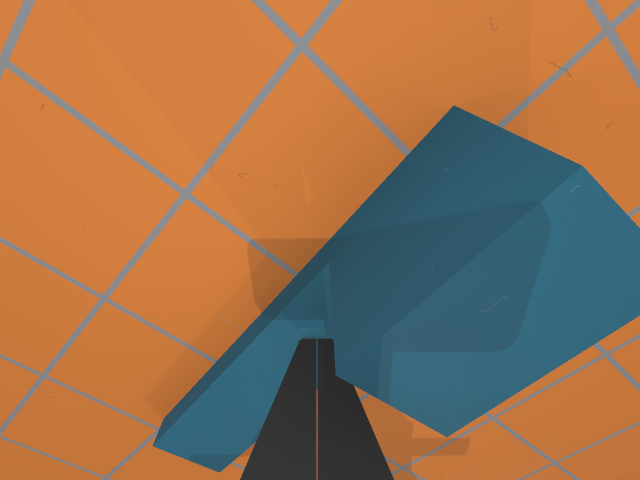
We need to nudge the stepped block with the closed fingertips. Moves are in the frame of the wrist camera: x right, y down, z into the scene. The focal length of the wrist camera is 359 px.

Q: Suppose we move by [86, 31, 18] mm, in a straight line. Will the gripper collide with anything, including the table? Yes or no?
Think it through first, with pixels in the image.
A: Path of the gripper's tip: [316, 343] to [555, 414]
Height above the table: 16 mm to 16 mm
Nothing is in the way.
Answer: No
